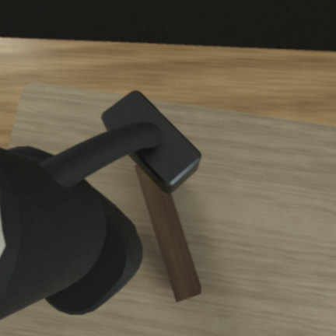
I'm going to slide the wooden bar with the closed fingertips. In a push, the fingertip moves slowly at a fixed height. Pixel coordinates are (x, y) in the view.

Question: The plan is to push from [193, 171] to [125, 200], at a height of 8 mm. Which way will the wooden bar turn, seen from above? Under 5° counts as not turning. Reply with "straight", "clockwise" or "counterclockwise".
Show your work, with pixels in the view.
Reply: In the view, it goes mostly left.
The center of mass is at [168, 227].
The push's line passes above the center of mass.
Pushing left, above the center of mass, turns it counterclockwise.
Answer: counterclockwise
